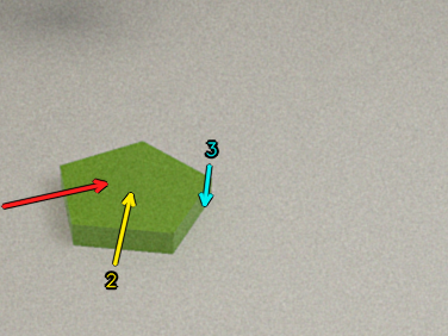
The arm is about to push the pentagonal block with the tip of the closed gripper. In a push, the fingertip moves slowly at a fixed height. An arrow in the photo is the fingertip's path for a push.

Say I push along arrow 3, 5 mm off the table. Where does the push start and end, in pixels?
From (209, 166) to (204, 204)

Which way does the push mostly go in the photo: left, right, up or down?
down

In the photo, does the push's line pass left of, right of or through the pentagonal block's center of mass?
Right of it

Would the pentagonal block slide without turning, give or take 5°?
No.
